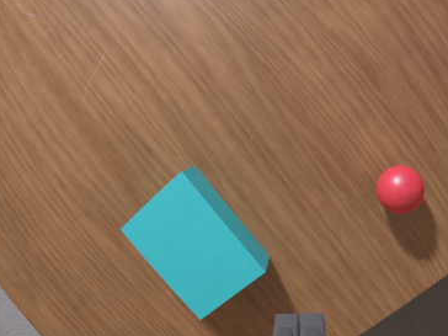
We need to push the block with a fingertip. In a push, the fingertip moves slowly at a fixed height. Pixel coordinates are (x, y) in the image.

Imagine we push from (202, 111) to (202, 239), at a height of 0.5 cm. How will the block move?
It slides, and turns counterclockwise by about 10° (seen from above).
